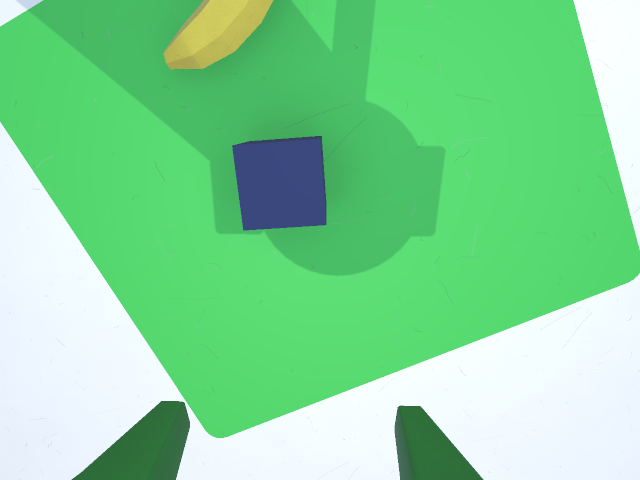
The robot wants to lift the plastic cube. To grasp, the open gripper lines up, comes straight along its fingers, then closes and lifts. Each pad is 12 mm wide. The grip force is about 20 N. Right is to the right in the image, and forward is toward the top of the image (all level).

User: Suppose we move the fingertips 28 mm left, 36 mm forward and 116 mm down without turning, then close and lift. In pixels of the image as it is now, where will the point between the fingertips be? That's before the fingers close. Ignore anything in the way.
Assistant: (258, 210)

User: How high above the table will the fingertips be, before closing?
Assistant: 36 mm

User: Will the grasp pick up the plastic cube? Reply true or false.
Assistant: false

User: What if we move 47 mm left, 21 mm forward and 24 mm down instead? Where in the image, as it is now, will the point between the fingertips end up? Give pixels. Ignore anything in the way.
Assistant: (157, 310)

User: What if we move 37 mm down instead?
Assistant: (300, 346)

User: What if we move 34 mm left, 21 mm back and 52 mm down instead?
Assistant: (224, 369)

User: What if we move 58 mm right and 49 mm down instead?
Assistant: (445, 332)

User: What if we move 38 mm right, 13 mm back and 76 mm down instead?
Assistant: (385, 328)

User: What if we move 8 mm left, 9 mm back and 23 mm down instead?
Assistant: (274, 390)

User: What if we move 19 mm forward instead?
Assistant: (289, 357)

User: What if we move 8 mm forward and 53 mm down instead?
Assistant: (302, 308)
